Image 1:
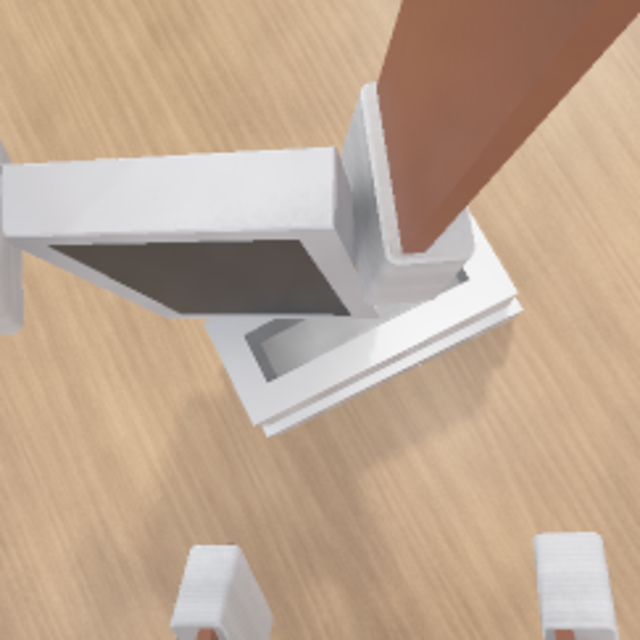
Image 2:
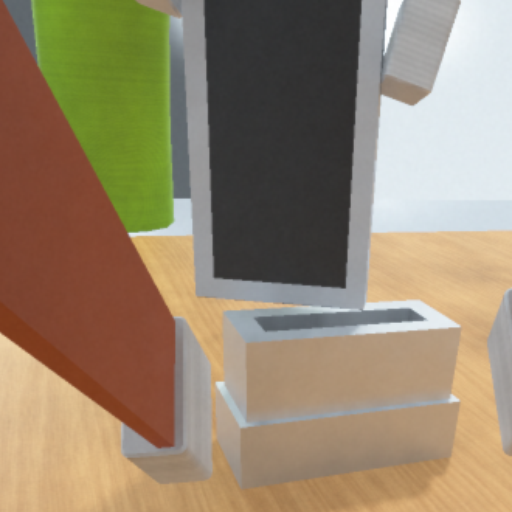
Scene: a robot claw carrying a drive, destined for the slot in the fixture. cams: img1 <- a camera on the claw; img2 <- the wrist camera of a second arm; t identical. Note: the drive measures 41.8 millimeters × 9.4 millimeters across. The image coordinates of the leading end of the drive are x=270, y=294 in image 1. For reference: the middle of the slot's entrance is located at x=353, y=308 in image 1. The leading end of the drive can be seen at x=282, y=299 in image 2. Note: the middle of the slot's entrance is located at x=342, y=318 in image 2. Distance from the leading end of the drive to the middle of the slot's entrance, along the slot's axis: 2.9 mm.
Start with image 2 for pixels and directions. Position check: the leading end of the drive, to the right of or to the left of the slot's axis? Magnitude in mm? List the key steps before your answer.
Lower end at x=282, y=299, slot at x=342, y=318
Gap along the axis ≈ 2.9 mm
Pushed straight in, it lands at x=282, y=310
Its miss has a component of 60.6 px left
Scale that way ≈ 3.98 px/mm
Offset = 60.6 / 3.98 = 15.2 mm
Answer: Left, 15.2 mm
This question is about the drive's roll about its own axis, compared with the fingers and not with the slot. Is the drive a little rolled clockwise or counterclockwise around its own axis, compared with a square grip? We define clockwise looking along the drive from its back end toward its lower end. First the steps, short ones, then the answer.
Across its lower end, its midline runs from x=201, y=292 to x=365, y=305
Square in the fingers, that would run from x=199, y=294 to x=365, y=303
So it's rolled about 7° clockwise
Answer: Clockwise
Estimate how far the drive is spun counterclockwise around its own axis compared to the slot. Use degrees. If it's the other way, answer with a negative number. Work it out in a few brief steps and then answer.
Across its lower end, its midline runs from x=201, y=292 to x=365, y=305
Matched to the slot, that would run from x=199, y=303 to x=358, y=295
So it's rolled about 28° clockwise
Answer: -28
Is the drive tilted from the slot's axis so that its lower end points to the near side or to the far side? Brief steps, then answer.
If it were straight, the drive would be seen about 73° from end-on
It's seen about 76° from end-on
Its back end leans 76 - 73 = 3° to the far side, so its lower end points to the near side
Answer: Near side
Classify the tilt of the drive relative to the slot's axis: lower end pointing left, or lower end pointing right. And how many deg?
Right, 1 degree
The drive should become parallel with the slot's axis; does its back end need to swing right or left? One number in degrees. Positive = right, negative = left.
1
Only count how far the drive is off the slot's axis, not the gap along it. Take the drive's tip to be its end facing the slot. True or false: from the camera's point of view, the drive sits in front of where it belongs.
False
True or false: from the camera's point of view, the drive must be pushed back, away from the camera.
False
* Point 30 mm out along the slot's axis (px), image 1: x=337, y=286
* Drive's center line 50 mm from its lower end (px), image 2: x=285, y=70
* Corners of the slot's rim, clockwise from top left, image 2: x=252, y=317, x=409, y=307, x=428, y=320, x=265, y=331
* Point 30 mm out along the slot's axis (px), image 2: x=351, y=191
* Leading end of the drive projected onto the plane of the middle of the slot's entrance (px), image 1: x=272, y=296
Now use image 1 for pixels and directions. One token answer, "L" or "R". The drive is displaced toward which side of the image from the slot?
L
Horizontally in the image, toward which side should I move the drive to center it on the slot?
The right.
